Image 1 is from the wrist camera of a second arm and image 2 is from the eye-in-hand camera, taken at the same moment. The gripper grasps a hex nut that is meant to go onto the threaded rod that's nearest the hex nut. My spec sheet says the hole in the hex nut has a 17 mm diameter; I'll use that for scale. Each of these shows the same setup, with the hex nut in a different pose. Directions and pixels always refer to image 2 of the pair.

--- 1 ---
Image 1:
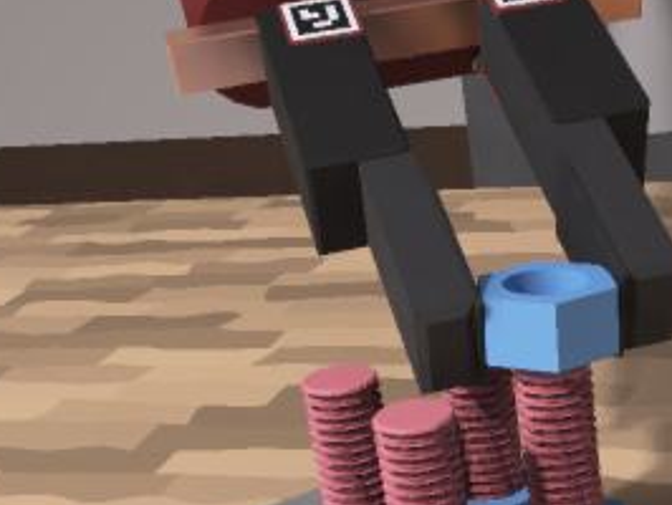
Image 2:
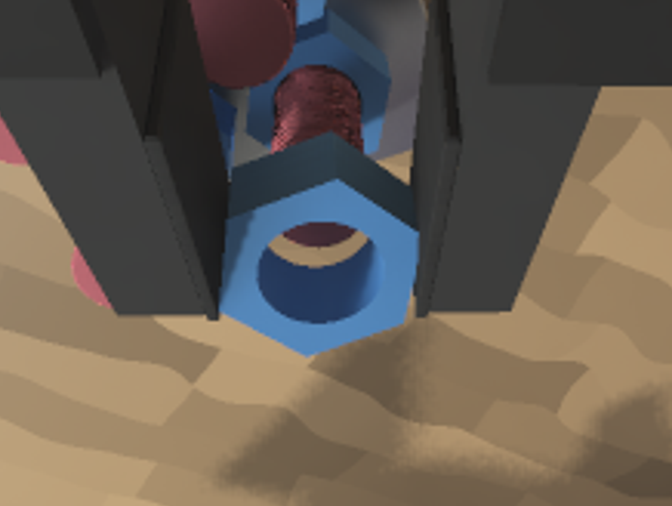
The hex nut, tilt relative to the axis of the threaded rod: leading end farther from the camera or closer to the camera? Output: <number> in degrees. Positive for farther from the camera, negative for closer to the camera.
0

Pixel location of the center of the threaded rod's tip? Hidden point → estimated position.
[317, 207]

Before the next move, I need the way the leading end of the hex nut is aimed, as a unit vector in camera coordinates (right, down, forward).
[-0.14, -0.56, 0.82]

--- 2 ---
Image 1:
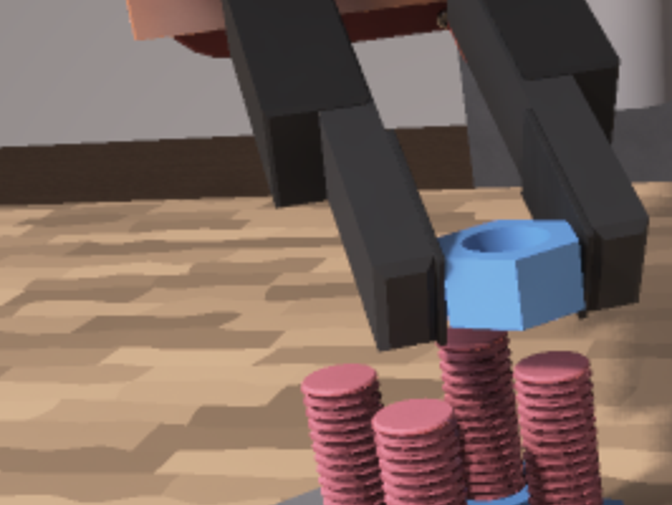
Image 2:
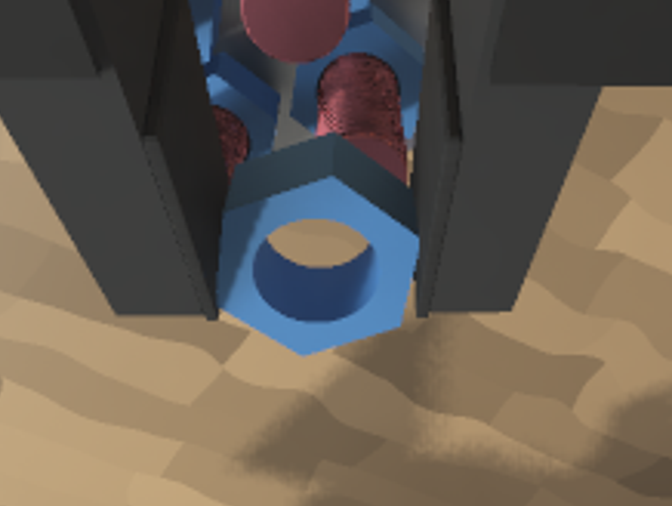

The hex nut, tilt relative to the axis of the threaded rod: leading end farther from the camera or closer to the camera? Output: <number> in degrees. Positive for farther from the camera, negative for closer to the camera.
0

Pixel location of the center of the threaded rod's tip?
[361, 178]

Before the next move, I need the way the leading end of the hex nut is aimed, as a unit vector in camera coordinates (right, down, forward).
[-0.07, -0.54, 0.84]

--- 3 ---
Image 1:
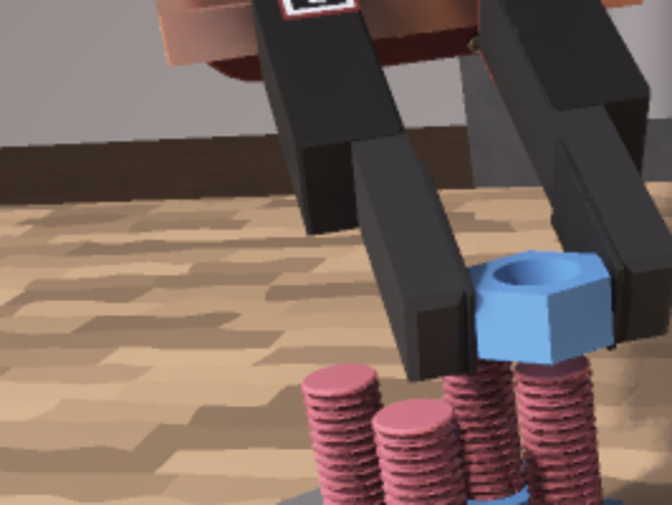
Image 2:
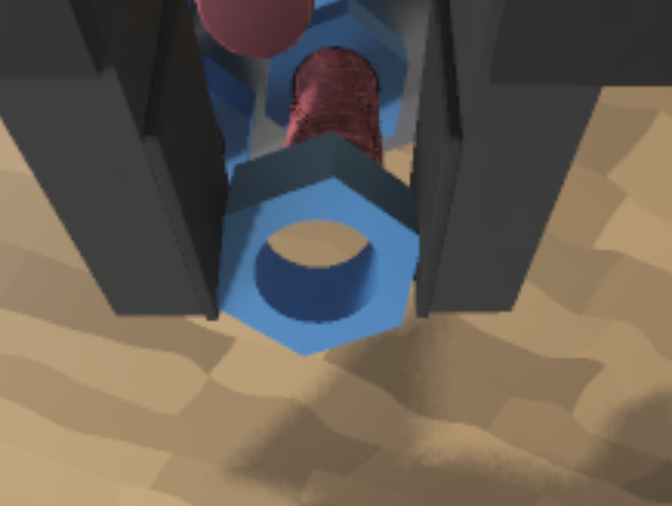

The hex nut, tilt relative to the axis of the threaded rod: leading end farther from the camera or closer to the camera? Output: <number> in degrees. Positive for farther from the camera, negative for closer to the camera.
-1

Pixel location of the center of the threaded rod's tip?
[333, 179]

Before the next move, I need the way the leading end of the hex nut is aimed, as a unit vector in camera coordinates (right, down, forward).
[-0.10, -0.55, 0.83]

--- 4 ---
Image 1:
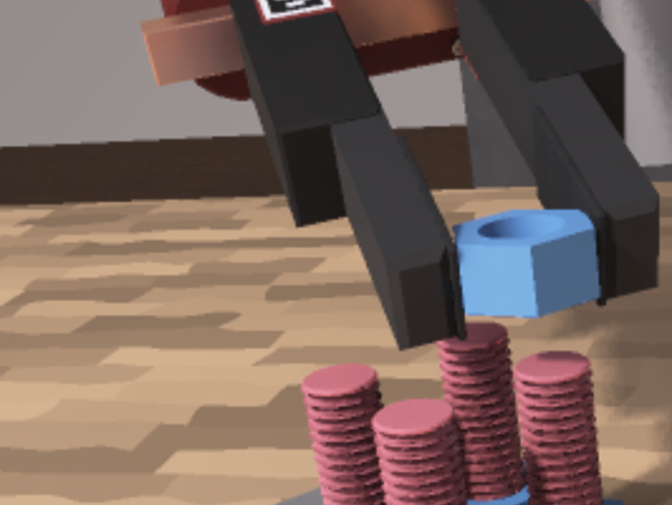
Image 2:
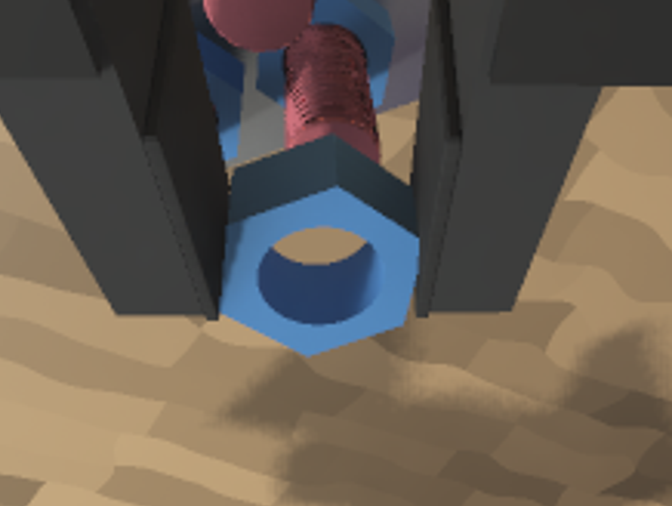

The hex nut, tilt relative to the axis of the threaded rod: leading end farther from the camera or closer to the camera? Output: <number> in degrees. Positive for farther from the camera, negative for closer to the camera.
+1

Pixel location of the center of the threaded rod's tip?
[334, 161]

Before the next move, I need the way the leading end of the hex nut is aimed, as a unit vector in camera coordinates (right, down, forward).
[-0.13, -0.60, 0.79]
